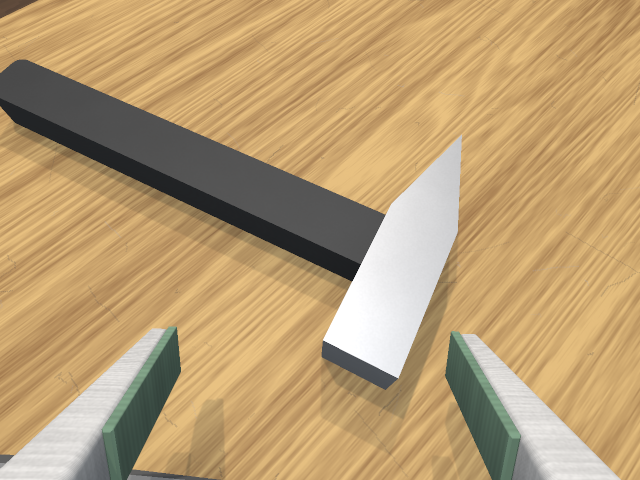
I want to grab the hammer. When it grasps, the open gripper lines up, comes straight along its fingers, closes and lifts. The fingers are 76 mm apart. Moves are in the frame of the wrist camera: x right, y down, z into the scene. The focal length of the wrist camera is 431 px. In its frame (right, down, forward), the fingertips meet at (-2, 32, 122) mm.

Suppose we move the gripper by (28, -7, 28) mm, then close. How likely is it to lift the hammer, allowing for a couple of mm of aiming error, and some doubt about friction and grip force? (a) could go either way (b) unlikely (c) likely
c

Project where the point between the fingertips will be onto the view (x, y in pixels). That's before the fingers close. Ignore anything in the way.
(394, 309)

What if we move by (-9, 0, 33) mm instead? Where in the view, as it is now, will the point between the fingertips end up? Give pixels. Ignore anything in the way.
(290, 327)

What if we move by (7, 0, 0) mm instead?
(338, 351)
